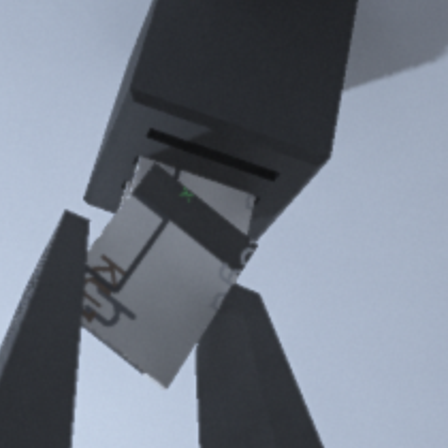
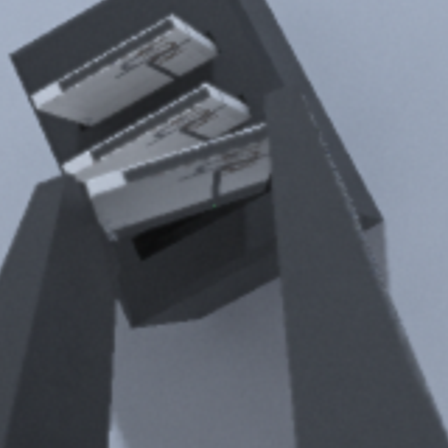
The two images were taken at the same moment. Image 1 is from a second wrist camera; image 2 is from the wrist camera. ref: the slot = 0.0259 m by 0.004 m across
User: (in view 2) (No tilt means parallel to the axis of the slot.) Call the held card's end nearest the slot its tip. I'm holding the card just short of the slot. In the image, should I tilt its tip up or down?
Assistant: Up

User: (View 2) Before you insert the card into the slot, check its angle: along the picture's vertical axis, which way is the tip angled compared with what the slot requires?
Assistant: Down

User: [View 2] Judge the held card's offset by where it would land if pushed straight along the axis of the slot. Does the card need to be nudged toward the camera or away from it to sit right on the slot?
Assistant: Toward it

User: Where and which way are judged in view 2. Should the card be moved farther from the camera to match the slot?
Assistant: No

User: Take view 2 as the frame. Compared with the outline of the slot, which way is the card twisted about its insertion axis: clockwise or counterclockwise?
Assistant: It's twisted clockwise.

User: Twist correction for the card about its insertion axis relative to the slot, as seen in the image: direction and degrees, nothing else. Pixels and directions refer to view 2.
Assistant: counterclockwise 8°

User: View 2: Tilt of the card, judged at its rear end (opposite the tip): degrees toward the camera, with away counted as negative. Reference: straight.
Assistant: 15°

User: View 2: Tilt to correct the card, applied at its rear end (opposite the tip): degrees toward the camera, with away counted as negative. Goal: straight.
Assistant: -15°
